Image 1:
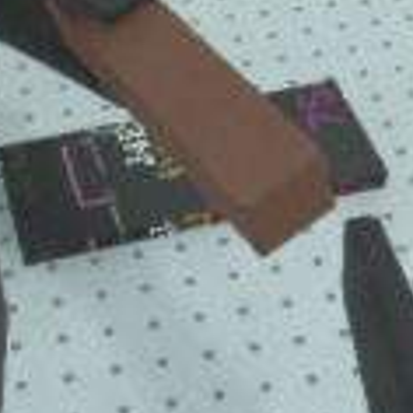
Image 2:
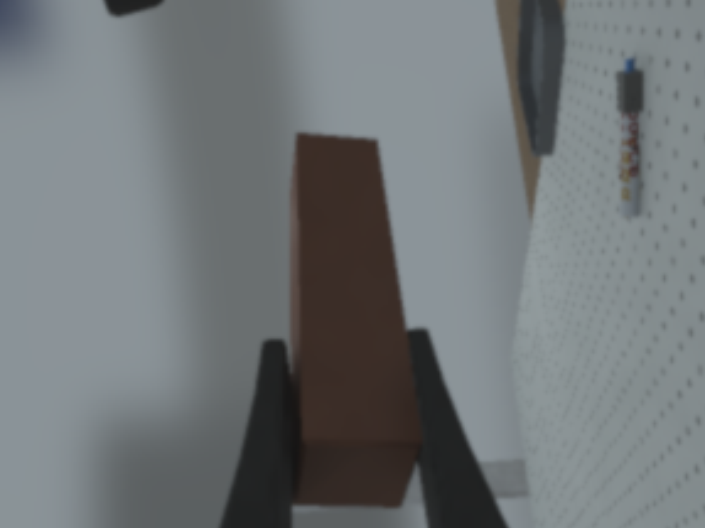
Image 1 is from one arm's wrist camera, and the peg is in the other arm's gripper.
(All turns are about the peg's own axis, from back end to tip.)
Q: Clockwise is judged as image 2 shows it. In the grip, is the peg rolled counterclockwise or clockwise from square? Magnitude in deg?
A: Clockwise, 10°
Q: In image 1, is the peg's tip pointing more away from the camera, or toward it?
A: Toward
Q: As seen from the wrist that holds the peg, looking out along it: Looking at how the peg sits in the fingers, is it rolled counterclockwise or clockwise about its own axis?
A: Clockwise
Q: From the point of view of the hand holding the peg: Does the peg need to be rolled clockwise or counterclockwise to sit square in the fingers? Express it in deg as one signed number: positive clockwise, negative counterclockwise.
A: -10
